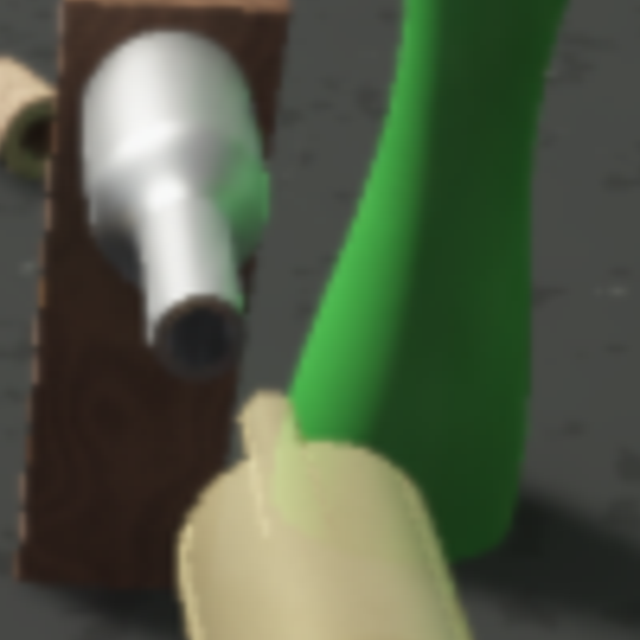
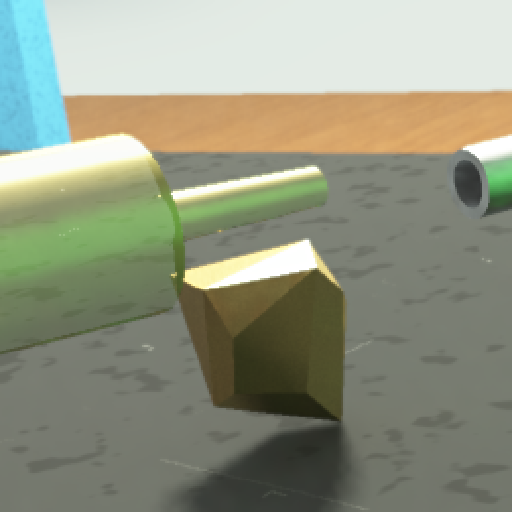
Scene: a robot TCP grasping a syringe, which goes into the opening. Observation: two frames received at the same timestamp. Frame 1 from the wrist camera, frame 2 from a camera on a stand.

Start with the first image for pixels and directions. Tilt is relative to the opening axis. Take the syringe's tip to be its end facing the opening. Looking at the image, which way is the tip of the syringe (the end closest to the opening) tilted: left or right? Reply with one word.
left

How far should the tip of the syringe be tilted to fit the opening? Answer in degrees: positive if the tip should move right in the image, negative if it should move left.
+2°

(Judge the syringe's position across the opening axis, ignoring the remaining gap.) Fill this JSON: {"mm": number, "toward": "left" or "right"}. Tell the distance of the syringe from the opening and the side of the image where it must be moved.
{"mm": 4.9, "toward": "left"}

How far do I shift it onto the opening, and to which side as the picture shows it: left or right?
4.9 mm to the left

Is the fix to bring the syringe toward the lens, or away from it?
Away from the lens, 4.1 mm.
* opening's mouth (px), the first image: (199,337)
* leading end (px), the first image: (267,416)
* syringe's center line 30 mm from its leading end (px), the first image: (314,591)
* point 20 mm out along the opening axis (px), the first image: (215,437)
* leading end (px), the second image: (317,186)
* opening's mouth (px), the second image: (468,183)
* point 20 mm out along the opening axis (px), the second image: (342,215)
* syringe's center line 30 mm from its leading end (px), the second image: (94,235)
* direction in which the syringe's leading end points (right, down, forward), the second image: [0.76, -0.28, 0.58]
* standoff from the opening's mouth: 25.2 mm
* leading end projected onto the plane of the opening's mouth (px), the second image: (480,147)
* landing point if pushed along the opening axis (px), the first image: (243,290)
